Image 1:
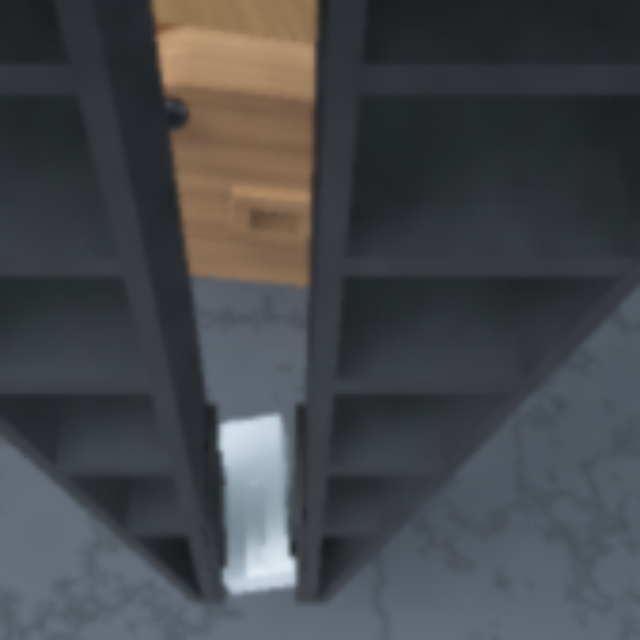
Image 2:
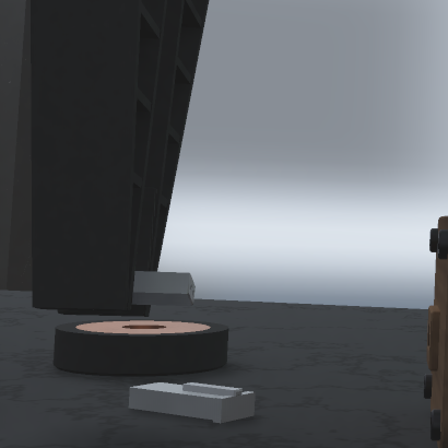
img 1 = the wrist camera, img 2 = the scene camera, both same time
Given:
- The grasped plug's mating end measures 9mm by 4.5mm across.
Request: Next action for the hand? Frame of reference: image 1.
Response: Swing the grasped plug's tail end 2.8° left, pivoting on its tip. Twist it 20.7° clockwise, as seen from its tail end. Move the grasped plug 3.8 mm right and 8.7 mm farther from the camera. Then guide it straight in.

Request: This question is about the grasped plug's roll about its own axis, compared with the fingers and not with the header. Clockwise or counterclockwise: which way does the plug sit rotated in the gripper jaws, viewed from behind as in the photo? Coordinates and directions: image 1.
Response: Counterclockwise

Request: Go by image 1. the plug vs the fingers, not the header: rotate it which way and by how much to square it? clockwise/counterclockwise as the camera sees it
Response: clockwise, 11.7°

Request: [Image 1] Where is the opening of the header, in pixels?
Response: (274, 222)

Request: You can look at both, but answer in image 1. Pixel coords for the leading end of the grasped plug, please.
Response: (253, 426)

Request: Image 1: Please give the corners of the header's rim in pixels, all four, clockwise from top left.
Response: (251, 209), (301, 215), (297, 234), (247, 229)

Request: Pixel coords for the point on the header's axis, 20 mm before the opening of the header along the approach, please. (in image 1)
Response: (275, 309)

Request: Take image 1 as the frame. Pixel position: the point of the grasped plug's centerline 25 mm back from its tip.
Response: (261, 572)

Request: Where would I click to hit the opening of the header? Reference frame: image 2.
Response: (428, 336)

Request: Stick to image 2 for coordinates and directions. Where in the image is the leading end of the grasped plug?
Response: (192, 289)

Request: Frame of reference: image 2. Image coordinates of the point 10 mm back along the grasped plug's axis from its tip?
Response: (142, 288)

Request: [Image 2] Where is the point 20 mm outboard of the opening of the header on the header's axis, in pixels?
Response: (332, 334)

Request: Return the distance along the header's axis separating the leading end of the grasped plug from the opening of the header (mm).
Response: 49.6 mm

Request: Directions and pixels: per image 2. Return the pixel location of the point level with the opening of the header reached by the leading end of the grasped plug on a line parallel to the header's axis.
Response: (429, 296)

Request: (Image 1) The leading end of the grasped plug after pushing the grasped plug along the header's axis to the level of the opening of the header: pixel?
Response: (253, 185)

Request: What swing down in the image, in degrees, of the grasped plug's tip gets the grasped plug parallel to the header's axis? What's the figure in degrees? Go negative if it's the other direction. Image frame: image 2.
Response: -0.1

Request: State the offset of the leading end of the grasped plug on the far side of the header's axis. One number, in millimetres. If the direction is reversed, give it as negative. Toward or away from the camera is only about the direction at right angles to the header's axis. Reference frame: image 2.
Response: +4.2

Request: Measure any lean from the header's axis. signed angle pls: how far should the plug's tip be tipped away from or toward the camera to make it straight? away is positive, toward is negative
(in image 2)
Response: -2.8°

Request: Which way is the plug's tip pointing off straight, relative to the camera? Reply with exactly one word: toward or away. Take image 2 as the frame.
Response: away
